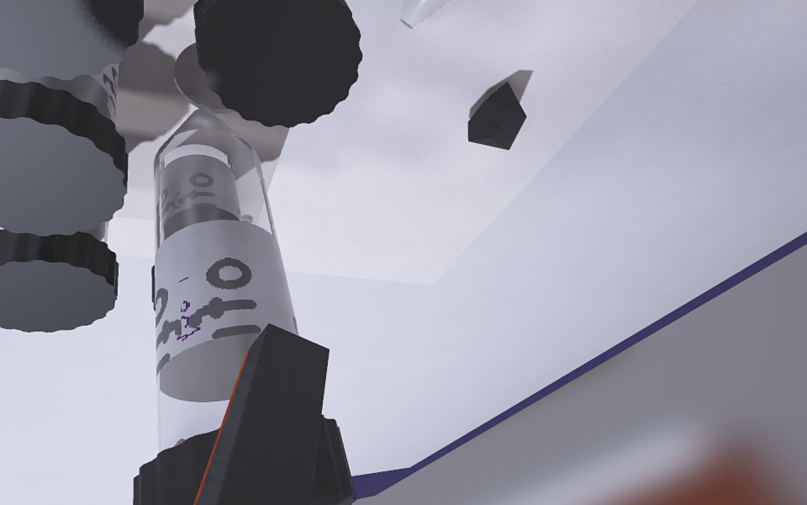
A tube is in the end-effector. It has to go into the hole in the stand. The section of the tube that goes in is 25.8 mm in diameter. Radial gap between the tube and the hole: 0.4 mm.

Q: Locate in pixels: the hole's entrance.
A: (218, 79)

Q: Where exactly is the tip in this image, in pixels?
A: (203, 118)

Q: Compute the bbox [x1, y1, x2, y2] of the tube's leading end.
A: [191, 108, 215, 127]

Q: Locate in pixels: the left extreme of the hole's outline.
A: (174, 79)

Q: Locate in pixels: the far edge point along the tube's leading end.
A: (205, 127)

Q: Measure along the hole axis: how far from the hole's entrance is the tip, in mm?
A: 26.1 mm

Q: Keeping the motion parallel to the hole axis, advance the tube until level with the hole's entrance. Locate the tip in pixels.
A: (197, 70)

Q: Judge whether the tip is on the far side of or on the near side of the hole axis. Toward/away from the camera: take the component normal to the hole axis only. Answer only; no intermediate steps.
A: near side

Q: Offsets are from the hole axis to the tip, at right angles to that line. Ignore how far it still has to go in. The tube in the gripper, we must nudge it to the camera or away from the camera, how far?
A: Away from the camera, 2.8 mm.

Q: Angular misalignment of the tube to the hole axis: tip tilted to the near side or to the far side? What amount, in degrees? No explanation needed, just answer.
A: 0.0 degrees

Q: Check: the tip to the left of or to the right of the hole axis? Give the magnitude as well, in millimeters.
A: left, 6.0 mm
